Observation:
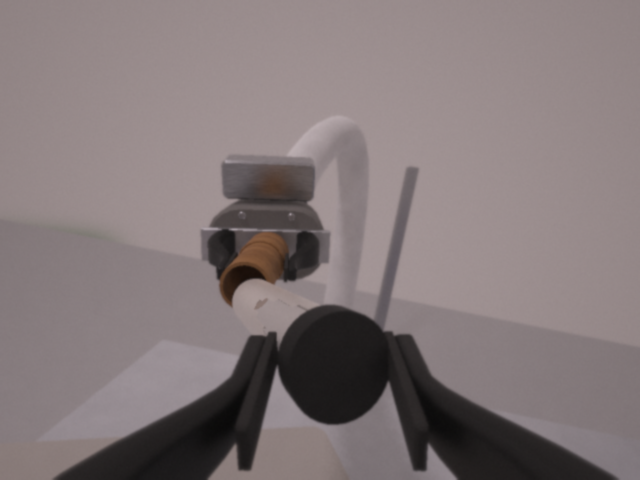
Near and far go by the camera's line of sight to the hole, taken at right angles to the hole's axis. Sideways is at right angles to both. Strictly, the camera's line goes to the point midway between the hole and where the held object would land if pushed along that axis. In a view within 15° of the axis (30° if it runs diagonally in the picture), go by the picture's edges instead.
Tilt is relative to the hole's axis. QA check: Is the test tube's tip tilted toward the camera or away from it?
The tip is tilted 22° away from the camera.
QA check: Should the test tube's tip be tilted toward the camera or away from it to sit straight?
The tip should be tilted 22° toward the camera.
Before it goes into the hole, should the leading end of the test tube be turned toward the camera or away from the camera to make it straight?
toward
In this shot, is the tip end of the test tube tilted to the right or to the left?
It's tilted to the left.
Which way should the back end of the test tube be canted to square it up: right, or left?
It should be canted left.
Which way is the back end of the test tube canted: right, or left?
It's canted right.
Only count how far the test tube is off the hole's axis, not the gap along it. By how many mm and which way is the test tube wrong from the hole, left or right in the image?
7 mm right
